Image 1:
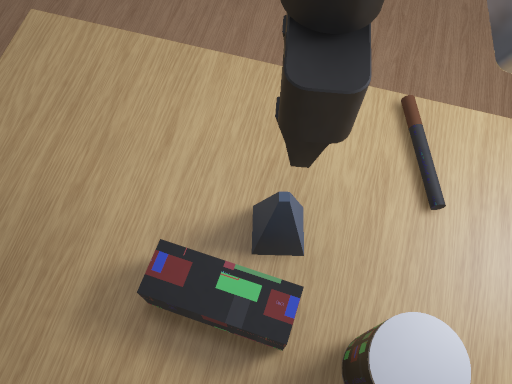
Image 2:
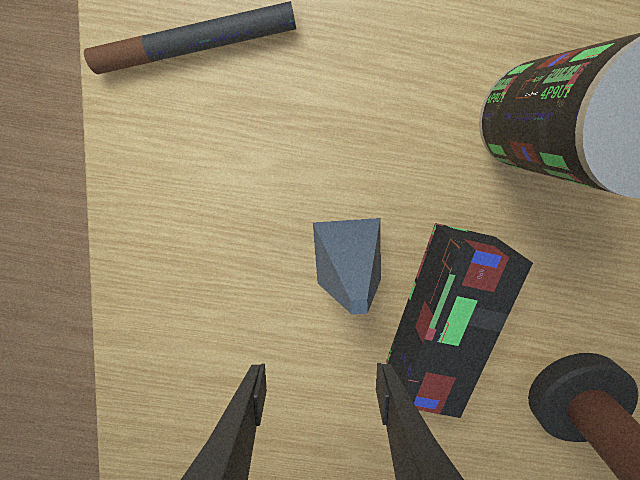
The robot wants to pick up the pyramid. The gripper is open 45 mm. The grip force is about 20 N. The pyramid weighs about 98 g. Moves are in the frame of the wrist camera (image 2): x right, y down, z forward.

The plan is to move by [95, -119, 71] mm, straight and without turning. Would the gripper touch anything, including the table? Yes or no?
Yes
